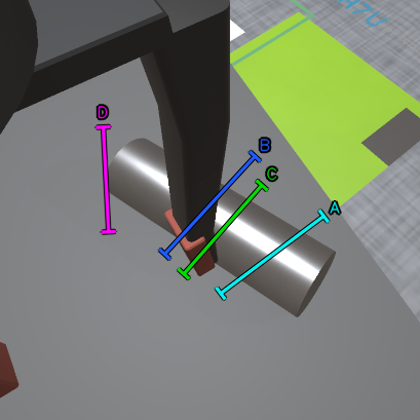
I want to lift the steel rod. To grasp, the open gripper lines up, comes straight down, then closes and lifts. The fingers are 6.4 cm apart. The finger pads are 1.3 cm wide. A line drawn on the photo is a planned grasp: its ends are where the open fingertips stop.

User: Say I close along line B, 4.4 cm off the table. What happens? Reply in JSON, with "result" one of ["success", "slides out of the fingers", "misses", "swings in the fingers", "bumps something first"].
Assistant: {"result": "misses"}
